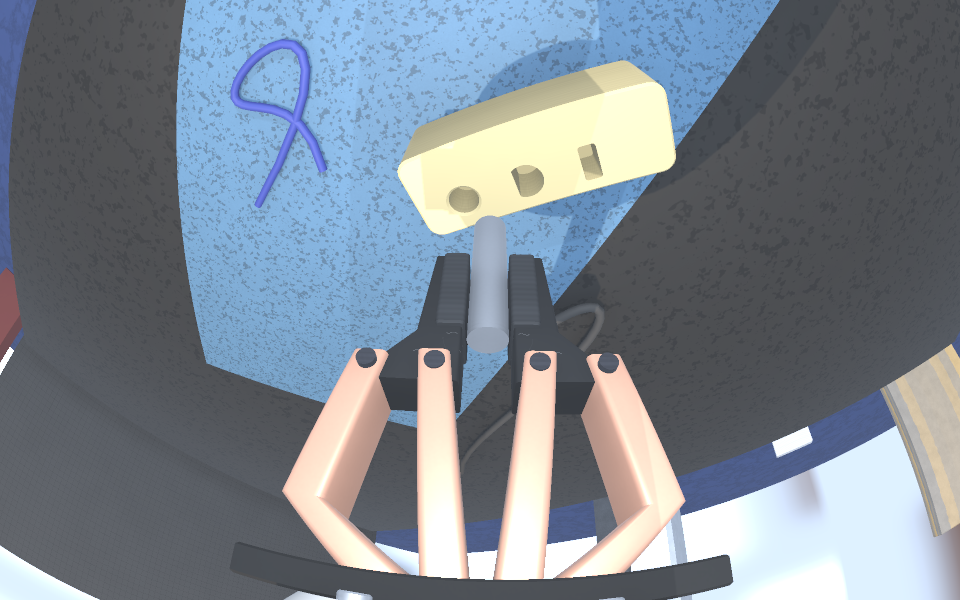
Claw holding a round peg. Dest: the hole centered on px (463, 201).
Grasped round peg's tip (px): [490, 228]
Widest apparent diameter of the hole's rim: 31 px
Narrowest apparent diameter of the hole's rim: 26 px
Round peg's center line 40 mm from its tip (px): [488, 314]
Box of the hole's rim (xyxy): [448, 188, 479, 214]
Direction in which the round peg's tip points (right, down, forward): [0.03, -0.72, 0.69]
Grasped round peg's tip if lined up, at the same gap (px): [461, 224]
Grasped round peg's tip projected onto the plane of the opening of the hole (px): [490, 205]
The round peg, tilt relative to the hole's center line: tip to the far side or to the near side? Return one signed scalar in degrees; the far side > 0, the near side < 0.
0
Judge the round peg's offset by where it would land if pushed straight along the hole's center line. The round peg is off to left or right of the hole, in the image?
Right
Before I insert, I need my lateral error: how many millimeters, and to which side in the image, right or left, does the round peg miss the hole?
10.1 mm, right
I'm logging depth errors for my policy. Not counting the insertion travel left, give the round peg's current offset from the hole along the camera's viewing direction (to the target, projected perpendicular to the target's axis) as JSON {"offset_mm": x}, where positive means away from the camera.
{"offset_mm": 0.9}
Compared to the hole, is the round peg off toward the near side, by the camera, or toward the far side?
Toward the far side, 0.9 mm.
